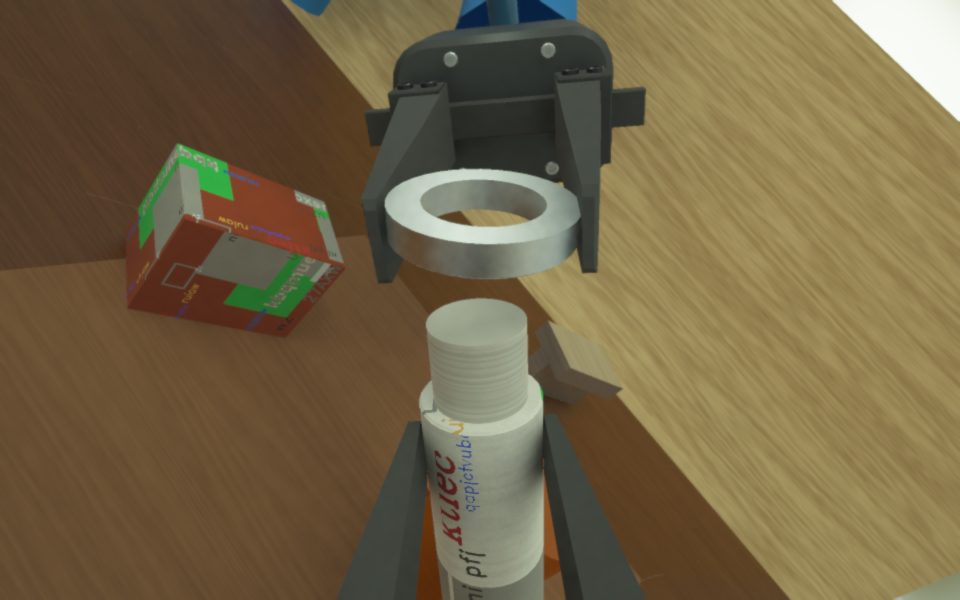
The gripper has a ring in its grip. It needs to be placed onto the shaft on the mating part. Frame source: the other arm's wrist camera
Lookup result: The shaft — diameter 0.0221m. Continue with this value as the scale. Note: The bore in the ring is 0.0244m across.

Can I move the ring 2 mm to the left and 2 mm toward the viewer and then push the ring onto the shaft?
No. That move goes the wrong way. Swing the ring's back end 5 degrees to the left and 6 degrees away from the viewer, pivoting on its leading end. Move the ring 2 mm to the left and 2 mm away from the viewer. Then slide it straight on.
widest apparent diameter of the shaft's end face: 101 px
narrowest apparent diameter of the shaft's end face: 47 px
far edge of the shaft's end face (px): (475, 298)
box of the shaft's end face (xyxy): [426, 298, 527, 345]
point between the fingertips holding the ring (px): (480, 240)
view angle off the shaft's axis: 62 degrees

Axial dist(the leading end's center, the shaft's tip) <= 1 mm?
no
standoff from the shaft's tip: 21 mm
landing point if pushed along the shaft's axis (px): (487, 325)
